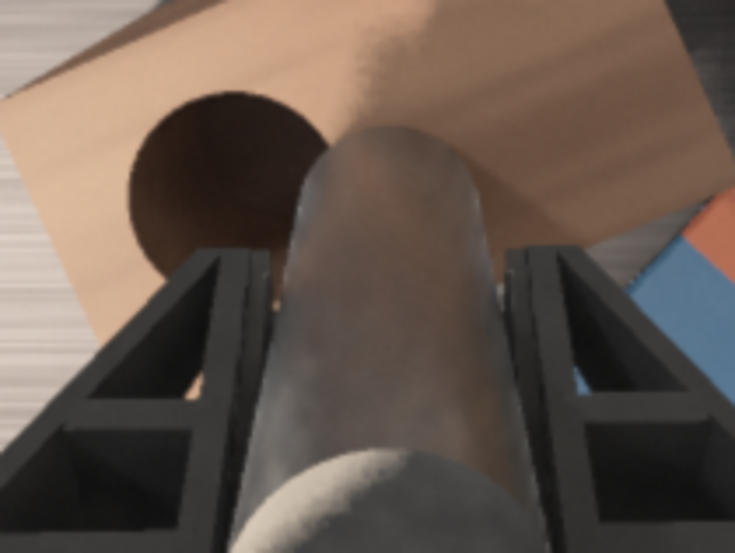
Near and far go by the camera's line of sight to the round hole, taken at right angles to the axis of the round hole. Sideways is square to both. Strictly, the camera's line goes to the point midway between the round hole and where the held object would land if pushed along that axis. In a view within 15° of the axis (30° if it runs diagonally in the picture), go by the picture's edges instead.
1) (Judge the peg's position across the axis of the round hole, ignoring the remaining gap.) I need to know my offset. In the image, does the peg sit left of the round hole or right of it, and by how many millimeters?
Right of it, 11.9 mm
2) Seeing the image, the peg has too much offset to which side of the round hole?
The right
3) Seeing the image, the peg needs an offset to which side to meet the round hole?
The left
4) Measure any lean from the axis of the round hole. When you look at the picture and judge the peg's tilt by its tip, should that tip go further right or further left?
The tip should go further right.
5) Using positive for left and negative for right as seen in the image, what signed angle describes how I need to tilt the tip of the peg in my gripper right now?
-6°
